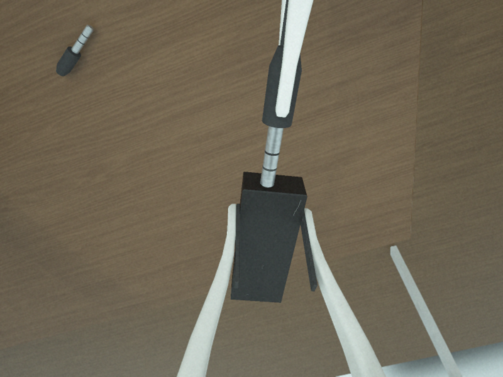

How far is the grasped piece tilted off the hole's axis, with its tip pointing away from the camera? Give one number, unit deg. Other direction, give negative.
0
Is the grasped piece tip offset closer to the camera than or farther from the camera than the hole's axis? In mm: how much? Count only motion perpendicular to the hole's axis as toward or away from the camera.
4 mm closer
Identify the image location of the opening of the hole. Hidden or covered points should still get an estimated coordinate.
(267, 183)
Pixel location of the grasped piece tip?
(266, 185)
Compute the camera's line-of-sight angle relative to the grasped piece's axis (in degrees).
59
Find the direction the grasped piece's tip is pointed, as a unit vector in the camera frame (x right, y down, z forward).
[-0.11, 0.82, 0.55]
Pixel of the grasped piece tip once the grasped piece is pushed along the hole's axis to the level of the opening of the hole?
(266, 188)
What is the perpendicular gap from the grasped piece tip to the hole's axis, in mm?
4
